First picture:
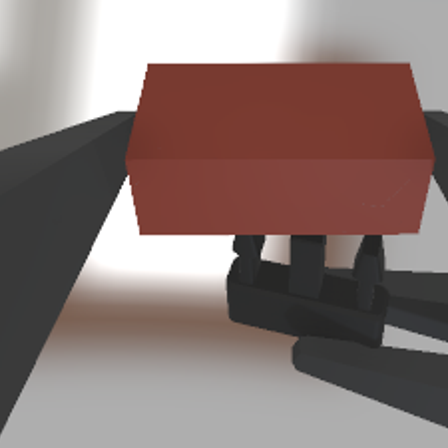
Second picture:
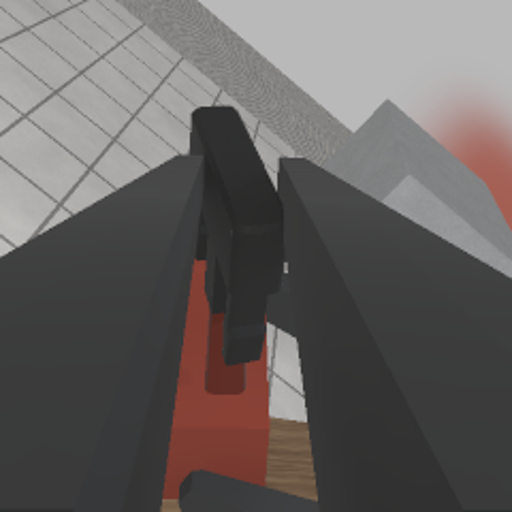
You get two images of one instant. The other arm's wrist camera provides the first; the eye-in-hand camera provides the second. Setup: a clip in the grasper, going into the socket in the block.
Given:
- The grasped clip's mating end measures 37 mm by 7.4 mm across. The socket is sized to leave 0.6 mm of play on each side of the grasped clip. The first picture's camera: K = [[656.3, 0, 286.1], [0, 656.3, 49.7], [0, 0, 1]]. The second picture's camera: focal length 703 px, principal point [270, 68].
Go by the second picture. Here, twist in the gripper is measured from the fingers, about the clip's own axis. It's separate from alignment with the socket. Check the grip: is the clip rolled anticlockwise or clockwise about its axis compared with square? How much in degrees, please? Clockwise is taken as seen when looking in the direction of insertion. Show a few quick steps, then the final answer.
Across its leading end, its midline runs from [207, 303] to [240, 297]
Square in the fingers, that would run from [207, 299] to [241, 301]
So it's rolled about 15° anticlockwise
=> Anticlockwise, 15 degrees
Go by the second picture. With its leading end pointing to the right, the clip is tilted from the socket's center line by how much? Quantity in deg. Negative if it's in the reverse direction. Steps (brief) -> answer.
Leading end at [224, 300]
30 mm back along its center line: [233, 190]
If it were straight, that would be at [227, 188]
The difference has a component of 5.9 px to the right
At about 5.06 px/mm, that's 5.9 / 5.06 = 1.2 mm
Its tail end leans asin(1.2 / 30) = 2° that way, so its leading end points to the left
=> -2
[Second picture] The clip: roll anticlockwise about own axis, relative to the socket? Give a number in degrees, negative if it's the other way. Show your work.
Across its leading end, its midline runs from [207, 303] to [240, 297]
Matched to the socket, that would run from [207, 299] to [241, 301]
So it's rolled about 15° anticlockwise
=> 15
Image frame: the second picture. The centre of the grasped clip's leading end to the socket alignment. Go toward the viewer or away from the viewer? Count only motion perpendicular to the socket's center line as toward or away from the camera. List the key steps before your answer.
The second picture: leading end at [224, 300], socket at [227, 322]
The first picture: leading end at [308, 229], socket at [290, 200]
Let g be the gap along the axis, d the offset away from the second picture's camera, and s the offset to the right in the second picture
s ≈ -0.8 mm
In the second picture it looks 4.4 mm out along the axis: 0.68 g + 0.73 d = 4.4
In the first picture it looks 4.4 mm across the axis (right is positive): -1.0 d + 0.05 s = 4.4
Solving: g = 11.2 mm, d = -4.4 mm
=> Away
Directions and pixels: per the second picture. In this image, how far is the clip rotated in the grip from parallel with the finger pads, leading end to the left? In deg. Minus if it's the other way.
2
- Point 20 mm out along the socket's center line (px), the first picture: [289, 255]
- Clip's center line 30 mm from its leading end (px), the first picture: [306, 305]
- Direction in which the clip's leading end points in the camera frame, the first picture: [0.00, -0.81, -0.58]
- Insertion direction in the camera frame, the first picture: [0.02, -0.79, -0.61]
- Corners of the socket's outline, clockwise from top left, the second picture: [212, 263], [246, 263], [245, 394], [203, 394]
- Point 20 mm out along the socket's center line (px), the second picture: [229, 255]
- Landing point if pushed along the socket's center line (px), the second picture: [223, 337]
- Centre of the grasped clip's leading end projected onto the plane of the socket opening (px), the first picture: [310, 197]
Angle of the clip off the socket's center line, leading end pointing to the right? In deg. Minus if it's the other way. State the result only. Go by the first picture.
-1
